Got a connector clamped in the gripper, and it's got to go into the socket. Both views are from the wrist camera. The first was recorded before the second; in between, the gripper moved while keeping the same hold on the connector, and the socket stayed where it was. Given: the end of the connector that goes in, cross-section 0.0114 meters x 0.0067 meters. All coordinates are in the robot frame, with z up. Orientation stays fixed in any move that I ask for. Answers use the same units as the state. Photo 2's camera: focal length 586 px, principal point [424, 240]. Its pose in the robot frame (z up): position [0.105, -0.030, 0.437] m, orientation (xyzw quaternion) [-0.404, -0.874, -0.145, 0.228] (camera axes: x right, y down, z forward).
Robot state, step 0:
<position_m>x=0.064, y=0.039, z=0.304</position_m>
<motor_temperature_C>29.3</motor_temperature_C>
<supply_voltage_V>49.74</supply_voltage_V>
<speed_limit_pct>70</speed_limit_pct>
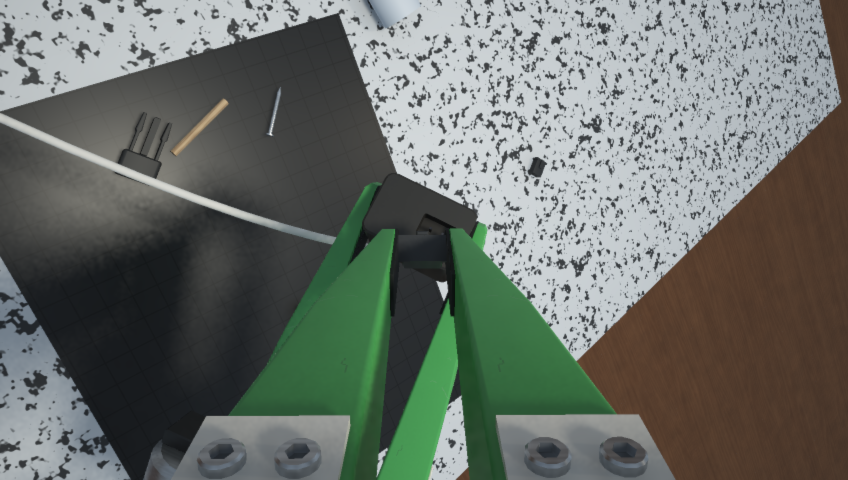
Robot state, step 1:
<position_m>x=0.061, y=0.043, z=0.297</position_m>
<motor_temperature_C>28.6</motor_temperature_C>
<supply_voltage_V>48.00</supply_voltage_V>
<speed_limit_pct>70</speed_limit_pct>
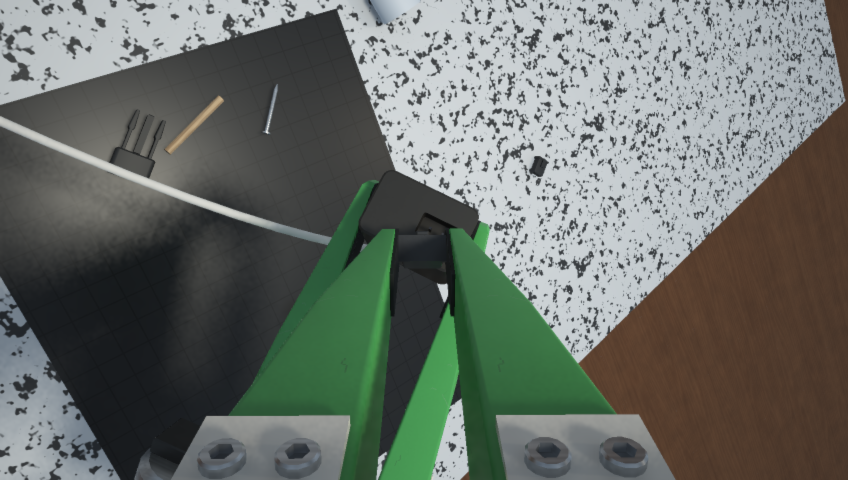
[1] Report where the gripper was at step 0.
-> x=0.064, y=0.039, z=0.304
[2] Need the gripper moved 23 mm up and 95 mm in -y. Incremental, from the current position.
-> x=0.000, y=-0.095, z=0.023
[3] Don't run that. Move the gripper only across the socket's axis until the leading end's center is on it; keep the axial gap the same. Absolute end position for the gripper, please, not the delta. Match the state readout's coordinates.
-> x=0.052, y=0.041, z=0.297
